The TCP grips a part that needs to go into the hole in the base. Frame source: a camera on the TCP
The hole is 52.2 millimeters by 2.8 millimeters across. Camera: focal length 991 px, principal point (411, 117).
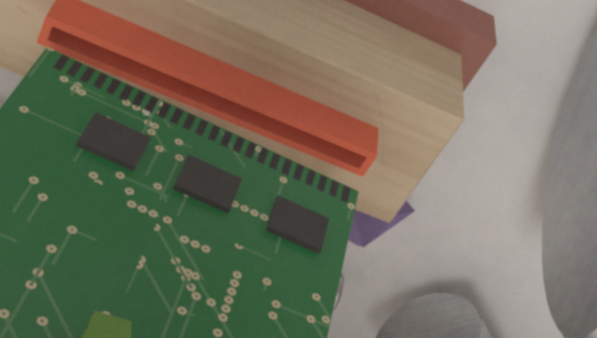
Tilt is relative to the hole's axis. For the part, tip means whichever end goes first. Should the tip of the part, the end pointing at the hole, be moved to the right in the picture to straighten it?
No
